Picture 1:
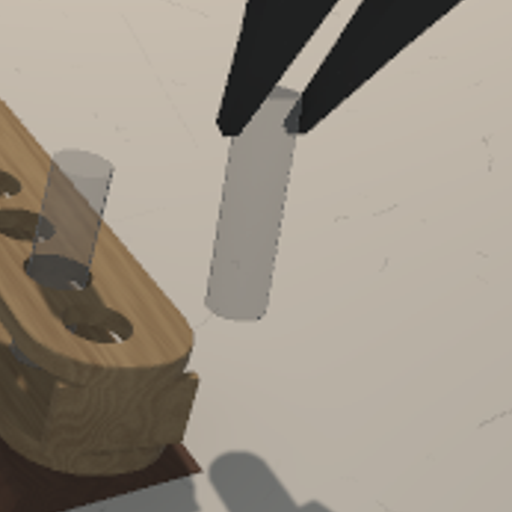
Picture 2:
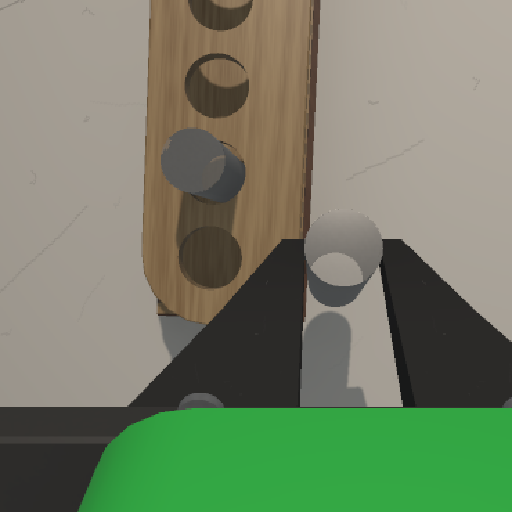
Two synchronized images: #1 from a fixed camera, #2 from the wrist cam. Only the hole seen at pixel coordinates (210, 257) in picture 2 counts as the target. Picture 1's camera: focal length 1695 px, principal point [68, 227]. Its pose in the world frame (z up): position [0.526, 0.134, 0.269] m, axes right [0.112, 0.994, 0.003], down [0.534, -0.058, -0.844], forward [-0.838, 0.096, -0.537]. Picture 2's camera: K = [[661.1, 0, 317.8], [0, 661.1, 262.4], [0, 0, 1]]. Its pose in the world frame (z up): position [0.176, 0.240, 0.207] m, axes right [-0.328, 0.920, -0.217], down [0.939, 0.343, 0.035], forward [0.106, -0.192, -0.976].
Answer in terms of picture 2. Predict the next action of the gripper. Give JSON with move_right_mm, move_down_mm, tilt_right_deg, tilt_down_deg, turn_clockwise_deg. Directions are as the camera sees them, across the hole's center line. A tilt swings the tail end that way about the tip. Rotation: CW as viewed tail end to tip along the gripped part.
{"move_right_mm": -34.4, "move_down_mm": -5.8, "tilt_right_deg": 0, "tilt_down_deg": 11, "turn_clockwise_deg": 0}
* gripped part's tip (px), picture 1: [235, 311]
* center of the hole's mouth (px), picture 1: [96, 323]
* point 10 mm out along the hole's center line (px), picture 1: [105, 286]
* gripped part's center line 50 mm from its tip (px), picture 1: [267, 110]
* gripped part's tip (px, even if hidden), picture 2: [335, 280]
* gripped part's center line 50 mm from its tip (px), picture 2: [342, 251]
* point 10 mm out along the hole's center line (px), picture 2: [203, 259]
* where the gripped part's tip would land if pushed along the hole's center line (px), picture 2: [334, 279]
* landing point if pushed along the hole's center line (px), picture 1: [230, 325]
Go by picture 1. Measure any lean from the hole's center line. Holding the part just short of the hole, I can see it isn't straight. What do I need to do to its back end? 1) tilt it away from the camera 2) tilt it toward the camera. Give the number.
2
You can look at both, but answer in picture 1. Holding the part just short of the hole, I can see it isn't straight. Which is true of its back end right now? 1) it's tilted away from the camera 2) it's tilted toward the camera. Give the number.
1
